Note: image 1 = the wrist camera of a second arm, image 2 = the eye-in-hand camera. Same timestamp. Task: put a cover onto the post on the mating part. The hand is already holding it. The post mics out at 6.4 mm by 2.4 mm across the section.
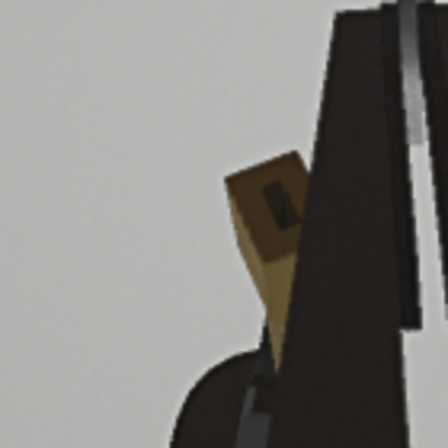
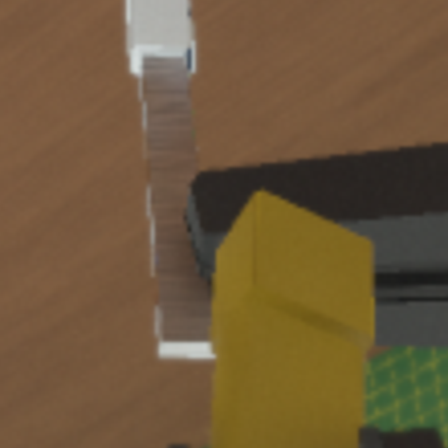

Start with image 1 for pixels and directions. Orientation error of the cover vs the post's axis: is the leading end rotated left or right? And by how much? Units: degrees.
right, 1°
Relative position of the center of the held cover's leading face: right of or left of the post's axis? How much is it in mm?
left, 17.3 mm
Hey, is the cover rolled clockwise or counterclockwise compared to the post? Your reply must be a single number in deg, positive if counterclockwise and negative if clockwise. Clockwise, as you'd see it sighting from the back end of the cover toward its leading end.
-21
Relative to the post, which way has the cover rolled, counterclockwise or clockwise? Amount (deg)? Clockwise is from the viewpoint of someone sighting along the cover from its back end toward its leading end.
clockwise, 21°
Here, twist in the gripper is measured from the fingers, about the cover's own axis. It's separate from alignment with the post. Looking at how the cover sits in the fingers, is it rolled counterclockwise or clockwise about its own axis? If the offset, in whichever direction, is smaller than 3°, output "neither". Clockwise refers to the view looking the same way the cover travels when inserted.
clockwise
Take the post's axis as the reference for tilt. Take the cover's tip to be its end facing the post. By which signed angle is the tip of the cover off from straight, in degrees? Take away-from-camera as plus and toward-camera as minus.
-7°
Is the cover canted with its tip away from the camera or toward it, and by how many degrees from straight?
Tip toward the camera, 7°
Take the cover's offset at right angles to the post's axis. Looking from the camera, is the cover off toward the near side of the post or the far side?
Near side
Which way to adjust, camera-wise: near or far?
Far.
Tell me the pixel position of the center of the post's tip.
(413,127)
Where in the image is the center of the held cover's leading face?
(280,204)
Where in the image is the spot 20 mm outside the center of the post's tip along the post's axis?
(419,226)
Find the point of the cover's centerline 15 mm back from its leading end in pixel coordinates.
(290,267)
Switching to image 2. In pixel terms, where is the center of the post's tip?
(187,349)
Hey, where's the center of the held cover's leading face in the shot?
(294,247)
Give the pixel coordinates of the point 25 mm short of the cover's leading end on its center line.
(289,408)
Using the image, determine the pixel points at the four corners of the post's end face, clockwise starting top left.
(160,341), (216,342), (214,357), (158,356)
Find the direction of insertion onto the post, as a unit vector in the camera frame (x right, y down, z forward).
[-0.10, -0.75, 0.65]
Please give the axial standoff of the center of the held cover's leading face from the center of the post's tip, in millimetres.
1.4 mm
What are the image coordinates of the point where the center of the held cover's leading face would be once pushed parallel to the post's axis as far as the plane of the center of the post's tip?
(292,238)
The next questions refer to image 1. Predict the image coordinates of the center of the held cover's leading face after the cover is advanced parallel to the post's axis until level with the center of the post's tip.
(279,197)
